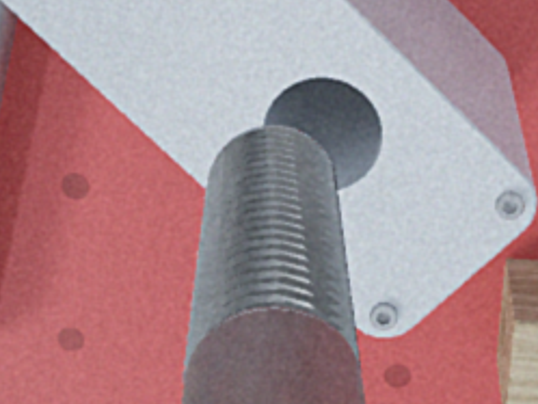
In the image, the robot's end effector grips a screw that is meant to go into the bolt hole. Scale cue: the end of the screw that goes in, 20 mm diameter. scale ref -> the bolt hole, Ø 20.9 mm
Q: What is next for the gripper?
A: Swing the screw's tail end 5° to the left, pivoting on its tip. Shift the screw 6.0 mm to the right and 1.0 mm further from the camera. Then push it straight in.
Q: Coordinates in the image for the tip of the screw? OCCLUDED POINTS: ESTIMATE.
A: (272, 184)
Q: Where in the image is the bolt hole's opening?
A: (322, 135)
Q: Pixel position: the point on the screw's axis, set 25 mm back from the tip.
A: (272, 247)
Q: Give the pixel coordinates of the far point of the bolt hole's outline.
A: (309, 190)
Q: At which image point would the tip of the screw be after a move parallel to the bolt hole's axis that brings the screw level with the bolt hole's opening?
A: (289, 122)
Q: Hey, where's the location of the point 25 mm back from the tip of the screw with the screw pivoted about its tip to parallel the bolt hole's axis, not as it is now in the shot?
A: (254, 248)
